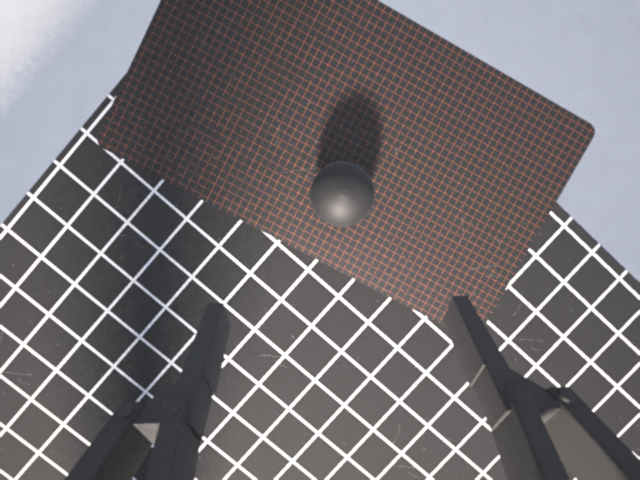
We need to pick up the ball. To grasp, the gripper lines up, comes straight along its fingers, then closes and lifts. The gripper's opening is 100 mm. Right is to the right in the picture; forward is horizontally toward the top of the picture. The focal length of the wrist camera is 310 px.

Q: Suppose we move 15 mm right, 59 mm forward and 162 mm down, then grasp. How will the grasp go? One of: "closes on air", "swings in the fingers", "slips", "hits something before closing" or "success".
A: success
